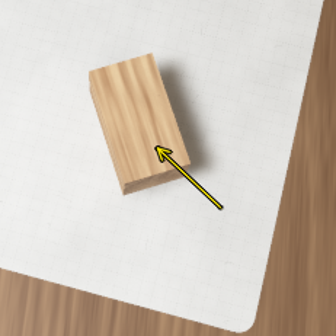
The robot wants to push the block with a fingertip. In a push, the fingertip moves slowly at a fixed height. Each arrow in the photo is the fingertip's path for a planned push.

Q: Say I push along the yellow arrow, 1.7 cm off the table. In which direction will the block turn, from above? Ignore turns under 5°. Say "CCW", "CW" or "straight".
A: straight
